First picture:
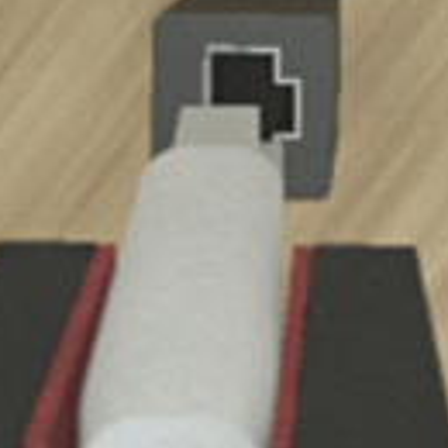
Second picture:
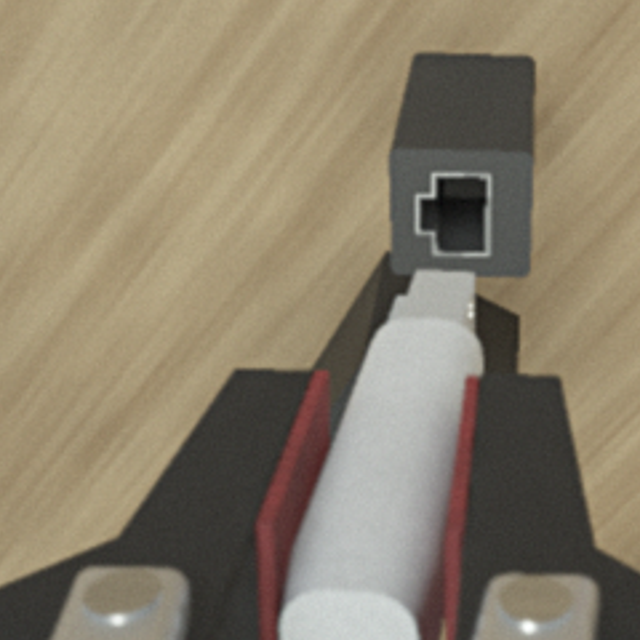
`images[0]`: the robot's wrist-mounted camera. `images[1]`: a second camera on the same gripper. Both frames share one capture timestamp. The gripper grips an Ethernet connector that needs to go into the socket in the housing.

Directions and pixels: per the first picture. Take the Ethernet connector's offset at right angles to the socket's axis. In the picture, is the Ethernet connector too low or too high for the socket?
It's too low in the picture.

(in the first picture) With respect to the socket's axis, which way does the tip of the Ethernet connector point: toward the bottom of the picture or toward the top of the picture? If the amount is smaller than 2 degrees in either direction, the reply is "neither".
up

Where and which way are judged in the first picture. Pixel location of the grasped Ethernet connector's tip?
(220, 168)

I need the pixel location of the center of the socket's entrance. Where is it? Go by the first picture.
(241, 107)

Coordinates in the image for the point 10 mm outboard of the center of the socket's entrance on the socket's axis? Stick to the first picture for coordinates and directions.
(232, 125)

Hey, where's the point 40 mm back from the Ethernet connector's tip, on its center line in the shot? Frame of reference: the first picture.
(190, 392)

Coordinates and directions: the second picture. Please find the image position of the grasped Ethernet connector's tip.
(445, 316)

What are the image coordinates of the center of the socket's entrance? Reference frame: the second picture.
(461, 215)

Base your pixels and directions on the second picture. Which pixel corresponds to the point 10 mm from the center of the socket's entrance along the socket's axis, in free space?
(456, 256)

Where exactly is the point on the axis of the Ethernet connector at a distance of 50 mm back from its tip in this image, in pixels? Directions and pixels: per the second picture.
(362, 619)

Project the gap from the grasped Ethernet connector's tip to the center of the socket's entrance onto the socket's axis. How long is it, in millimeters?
24.4 mm

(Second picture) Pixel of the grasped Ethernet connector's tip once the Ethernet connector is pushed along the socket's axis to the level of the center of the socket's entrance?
(459, 207)

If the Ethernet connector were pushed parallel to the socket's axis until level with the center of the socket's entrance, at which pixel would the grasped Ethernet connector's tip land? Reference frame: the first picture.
(244, 118)

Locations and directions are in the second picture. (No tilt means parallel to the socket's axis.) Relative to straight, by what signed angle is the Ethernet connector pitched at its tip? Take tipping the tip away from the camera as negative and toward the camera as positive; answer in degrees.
-8°

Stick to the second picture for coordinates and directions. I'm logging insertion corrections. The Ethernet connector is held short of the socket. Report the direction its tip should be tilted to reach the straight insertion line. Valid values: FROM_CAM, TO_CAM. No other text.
TO_CAM
